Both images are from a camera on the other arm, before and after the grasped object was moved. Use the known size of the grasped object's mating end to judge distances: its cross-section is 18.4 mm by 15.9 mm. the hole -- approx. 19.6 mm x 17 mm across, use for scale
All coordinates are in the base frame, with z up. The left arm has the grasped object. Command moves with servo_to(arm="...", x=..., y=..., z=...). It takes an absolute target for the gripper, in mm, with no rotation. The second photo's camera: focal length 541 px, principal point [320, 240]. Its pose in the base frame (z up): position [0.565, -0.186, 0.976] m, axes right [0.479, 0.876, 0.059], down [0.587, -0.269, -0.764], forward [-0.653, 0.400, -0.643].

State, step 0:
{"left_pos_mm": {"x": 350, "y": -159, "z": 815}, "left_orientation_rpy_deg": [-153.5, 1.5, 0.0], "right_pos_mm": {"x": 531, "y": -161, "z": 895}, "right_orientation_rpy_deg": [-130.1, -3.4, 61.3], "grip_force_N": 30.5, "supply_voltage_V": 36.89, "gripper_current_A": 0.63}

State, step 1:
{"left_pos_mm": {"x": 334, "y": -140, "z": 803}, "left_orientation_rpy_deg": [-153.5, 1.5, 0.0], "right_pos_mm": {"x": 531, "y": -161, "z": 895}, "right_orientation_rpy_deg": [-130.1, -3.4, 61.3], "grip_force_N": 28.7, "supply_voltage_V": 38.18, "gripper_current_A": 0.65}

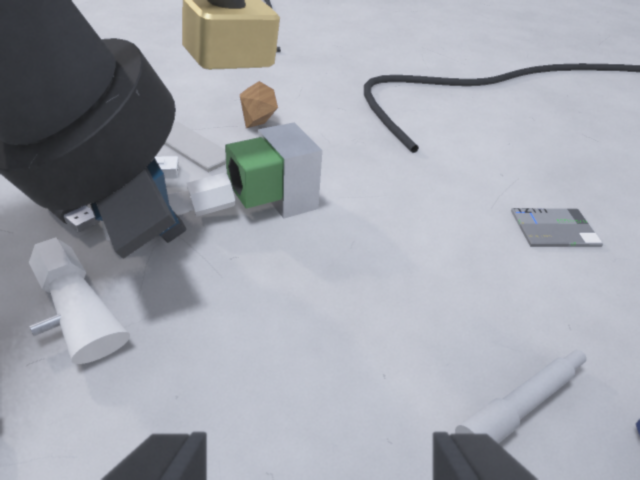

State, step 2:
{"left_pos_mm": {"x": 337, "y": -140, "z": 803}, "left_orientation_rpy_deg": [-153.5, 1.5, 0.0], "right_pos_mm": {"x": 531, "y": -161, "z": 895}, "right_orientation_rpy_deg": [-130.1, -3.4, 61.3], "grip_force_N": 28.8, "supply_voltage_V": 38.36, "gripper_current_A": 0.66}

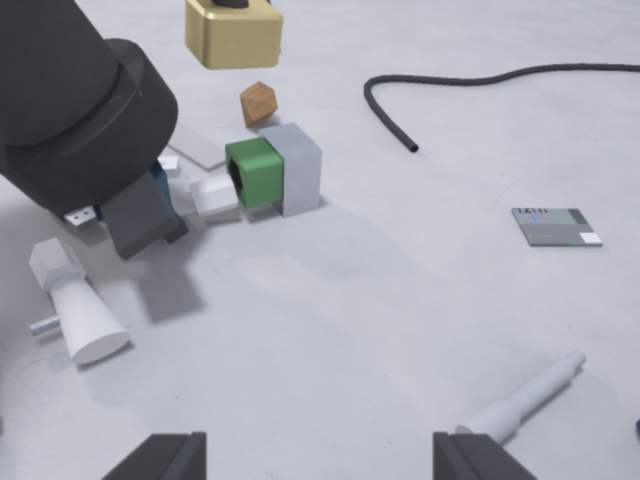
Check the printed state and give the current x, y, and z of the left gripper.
{"x": 337, "y": -140, "z": 803}
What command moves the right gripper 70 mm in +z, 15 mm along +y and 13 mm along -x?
servo_to(arm="right", x=518, y=-146, z=965)
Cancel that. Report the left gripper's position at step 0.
{"x": 350, "y": -159, "z": 815}
